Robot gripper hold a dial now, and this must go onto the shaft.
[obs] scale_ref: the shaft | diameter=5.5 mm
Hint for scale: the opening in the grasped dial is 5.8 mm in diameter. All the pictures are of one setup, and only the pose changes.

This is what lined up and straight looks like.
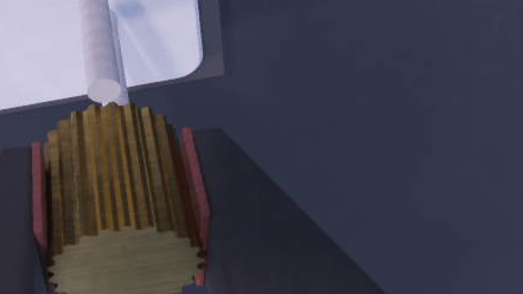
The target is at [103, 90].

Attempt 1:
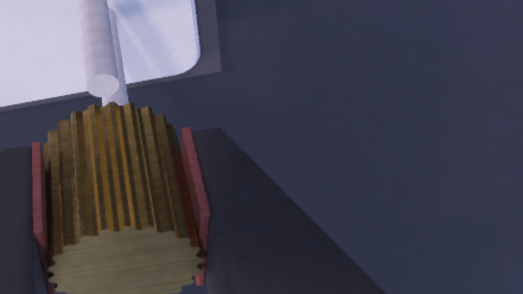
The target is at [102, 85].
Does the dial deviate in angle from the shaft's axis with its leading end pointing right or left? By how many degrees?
0°
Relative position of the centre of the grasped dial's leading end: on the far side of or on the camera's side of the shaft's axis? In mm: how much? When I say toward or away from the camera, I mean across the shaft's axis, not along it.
3.1 mm to the camera's side
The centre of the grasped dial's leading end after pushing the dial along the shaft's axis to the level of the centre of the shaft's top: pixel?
[101, 72]
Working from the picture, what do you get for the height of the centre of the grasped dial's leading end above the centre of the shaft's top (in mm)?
15.7

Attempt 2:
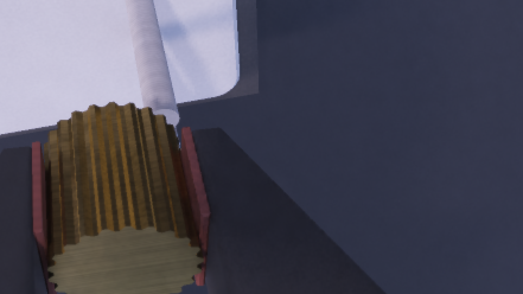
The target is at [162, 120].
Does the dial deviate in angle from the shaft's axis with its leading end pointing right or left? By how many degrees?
0°
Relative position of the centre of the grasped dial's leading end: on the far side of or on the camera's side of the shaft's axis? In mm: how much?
7.2 mm to the camera's side
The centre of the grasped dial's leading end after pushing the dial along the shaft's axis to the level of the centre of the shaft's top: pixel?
[104, 98]
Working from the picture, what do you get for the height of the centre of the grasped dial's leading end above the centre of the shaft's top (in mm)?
9.8

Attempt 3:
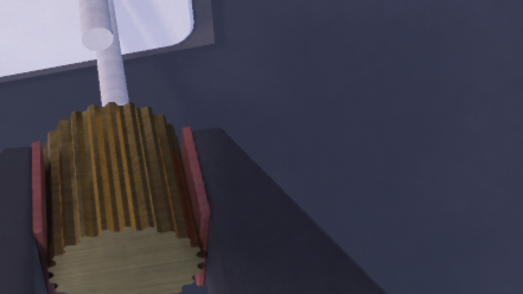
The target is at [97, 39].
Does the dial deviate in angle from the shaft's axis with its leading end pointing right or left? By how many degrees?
0°
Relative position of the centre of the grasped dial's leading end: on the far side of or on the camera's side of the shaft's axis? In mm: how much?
0.1 mm to the far side
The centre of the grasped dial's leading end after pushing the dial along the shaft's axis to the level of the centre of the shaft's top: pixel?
[97, 40]
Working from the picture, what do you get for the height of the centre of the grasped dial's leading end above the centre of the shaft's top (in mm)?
23.7

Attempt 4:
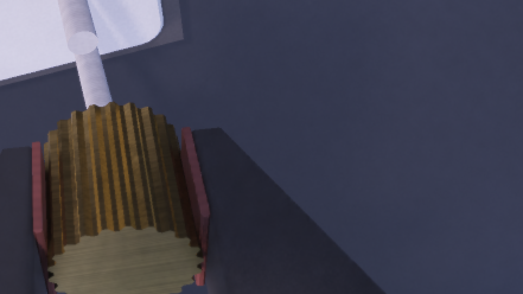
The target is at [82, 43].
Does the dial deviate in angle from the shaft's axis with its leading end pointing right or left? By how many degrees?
6° right
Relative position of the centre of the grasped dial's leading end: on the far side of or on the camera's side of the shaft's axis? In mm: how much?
1.5 mm to the camera's side
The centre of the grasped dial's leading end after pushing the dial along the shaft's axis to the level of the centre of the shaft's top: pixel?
[82, 36]
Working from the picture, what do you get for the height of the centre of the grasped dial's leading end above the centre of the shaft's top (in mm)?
25.0

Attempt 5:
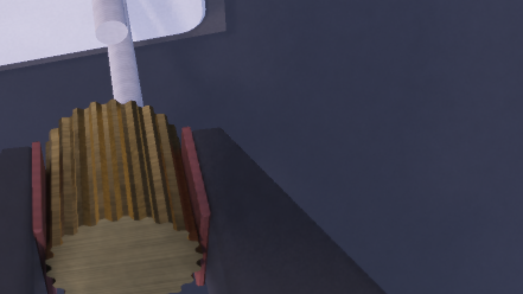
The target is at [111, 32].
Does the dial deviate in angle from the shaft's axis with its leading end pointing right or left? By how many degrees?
1° right
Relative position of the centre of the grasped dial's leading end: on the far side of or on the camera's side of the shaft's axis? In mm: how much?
2.9 mm to the far side
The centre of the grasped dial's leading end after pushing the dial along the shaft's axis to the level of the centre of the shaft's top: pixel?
[100, 46]
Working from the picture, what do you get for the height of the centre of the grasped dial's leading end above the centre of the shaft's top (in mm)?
21.4

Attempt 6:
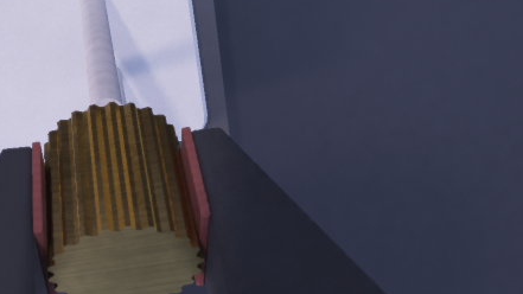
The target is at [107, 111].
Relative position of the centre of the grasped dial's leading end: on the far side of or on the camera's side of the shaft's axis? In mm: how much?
3.0 mm to the camera's side
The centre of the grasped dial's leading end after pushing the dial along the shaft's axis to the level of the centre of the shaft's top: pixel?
[104, 97]
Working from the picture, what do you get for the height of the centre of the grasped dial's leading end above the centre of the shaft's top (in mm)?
12.7

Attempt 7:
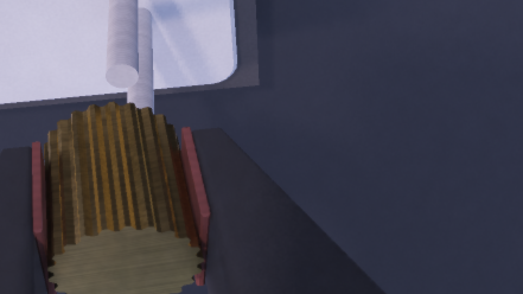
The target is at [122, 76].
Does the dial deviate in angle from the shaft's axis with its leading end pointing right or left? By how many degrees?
7° left
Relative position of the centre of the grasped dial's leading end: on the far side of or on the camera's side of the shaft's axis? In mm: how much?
0.8 mm to the camera's side
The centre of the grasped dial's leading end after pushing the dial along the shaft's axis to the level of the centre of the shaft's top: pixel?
[113, 72]
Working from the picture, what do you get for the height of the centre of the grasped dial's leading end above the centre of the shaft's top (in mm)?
16.1
